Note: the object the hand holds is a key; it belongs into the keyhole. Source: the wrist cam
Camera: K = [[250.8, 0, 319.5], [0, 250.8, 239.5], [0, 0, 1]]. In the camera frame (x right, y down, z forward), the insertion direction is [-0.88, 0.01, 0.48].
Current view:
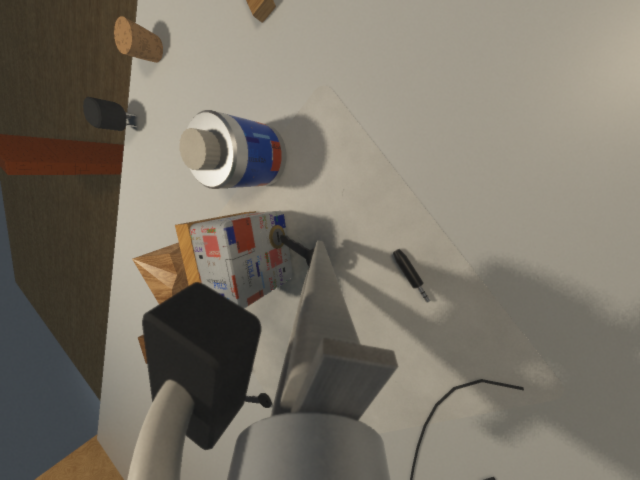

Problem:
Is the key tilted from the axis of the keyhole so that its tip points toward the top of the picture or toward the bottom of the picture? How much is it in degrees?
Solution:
30° up
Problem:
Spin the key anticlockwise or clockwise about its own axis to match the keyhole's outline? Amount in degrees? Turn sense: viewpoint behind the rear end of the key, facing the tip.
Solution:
Unclear from this view: probably between 35° clockwise and 1° anticlockwise. I'd look again from closer, or from another side.
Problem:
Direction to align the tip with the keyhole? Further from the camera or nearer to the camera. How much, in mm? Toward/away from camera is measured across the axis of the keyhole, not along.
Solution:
0.9 mm nearer
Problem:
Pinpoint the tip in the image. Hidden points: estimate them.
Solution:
(281, 236)
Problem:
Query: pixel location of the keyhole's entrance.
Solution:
(278, 236)
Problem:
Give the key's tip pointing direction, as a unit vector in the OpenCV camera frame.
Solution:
[-0.78, -0.49, 0.39]
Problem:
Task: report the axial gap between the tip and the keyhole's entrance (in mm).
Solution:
2.5
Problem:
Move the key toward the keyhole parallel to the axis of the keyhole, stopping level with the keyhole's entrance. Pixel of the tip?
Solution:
(278, 236)
